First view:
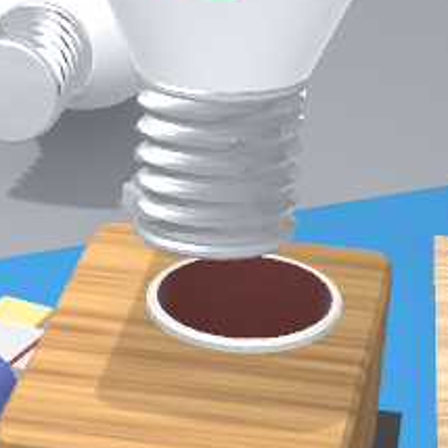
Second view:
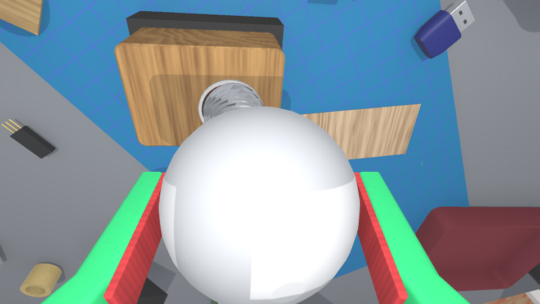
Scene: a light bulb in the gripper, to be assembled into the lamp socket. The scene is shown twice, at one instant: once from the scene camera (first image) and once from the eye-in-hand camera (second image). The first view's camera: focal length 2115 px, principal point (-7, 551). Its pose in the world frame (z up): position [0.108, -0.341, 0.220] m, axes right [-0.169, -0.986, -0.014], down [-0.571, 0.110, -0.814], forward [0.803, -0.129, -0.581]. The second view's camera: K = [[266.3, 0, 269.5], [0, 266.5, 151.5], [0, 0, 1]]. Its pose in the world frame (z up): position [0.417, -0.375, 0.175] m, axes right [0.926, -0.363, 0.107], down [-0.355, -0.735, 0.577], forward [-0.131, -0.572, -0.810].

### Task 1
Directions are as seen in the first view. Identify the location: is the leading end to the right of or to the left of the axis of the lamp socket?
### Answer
Left
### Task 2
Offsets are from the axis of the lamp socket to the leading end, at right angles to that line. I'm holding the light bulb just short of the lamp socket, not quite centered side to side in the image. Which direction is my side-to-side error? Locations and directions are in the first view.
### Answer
Leftward.
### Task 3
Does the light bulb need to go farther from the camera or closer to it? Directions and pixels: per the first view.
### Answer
Closer to the camera, by 1.9 mm.
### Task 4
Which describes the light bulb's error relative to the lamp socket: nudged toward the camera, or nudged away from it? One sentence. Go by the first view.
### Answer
It's nudged away from the camera.
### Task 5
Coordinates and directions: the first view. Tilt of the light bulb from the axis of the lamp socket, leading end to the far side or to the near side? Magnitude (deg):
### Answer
8° to the near side
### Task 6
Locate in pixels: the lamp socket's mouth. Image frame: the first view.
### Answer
(244, 295)
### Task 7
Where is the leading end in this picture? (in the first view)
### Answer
(213, 234)
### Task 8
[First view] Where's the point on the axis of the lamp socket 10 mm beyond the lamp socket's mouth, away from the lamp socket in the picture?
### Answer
(247, 238)
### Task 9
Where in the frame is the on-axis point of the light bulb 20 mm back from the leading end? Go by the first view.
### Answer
(220, 107)
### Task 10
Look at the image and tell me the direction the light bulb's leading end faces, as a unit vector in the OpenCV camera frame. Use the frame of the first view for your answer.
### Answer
[-0.01, 0.88, 0.47]
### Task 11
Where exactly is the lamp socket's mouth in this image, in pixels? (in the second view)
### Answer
(231, 111)
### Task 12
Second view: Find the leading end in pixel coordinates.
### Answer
(233, 110)
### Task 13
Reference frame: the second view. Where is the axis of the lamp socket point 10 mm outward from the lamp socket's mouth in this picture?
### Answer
(230, 121)
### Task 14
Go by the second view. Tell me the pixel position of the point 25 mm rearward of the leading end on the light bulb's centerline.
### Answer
(242, 139)
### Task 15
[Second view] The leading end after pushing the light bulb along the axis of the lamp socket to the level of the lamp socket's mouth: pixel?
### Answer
(233, 100)
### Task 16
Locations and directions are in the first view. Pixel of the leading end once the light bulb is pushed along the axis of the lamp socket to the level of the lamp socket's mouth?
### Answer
(210, 288)
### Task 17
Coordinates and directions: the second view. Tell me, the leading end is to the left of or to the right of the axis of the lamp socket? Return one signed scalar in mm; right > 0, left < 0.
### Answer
0.8
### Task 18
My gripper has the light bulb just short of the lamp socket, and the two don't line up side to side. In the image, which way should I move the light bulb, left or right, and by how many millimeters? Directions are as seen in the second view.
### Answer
Left, 0.8 mm
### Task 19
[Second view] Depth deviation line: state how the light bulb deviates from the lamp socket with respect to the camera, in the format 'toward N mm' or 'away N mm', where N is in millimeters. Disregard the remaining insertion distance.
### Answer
toward 5.6 mm
